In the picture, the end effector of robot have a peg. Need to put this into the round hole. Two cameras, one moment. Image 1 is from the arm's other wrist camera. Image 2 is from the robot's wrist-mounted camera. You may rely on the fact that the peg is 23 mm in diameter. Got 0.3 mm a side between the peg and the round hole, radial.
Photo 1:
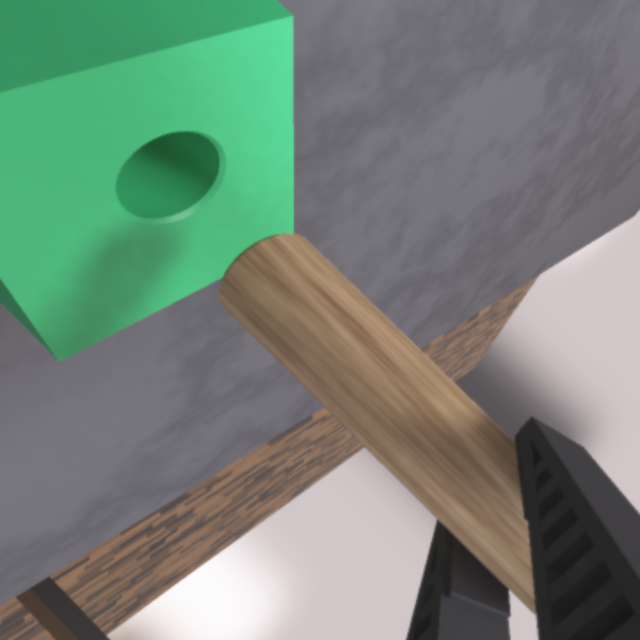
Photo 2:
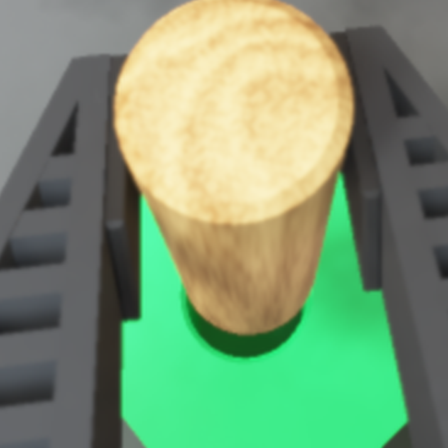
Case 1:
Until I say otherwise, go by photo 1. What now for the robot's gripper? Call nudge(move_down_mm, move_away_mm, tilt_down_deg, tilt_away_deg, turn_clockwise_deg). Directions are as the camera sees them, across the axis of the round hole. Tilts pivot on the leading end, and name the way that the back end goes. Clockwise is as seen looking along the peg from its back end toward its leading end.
nudge(-0.5, -1.2, 0, 0, 0)
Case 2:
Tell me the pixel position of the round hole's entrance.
[174, 179]
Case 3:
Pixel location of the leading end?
[261, 269]
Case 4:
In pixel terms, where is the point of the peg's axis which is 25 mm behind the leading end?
[341, 346]
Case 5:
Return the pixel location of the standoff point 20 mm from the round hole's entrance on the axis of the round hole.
[236, 241]
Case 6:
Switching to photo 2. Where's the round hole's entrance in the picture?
[246, 292]
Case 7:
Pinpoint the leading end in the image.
[249, 263]
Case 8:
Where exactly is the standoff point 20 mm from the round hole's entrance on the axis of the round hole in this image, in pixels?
[244, 276]
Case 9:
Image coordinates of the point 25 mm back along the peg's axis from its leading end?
[247, 236]
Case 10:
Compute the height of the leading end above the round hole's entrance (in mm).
27.8 mm
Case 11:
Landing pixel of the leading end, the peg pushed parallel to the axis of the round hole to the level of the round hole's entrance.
[251, 287]
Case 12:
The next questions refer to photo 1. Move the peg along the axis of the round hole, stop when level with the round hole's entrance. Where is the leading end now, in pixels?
[175, 184]
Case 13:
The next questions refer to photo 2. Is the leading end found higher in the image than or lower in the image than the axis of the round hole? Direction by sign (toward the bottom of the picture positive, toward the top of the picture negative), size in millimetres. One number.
-0.8
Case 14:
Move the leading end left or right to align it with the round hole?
left
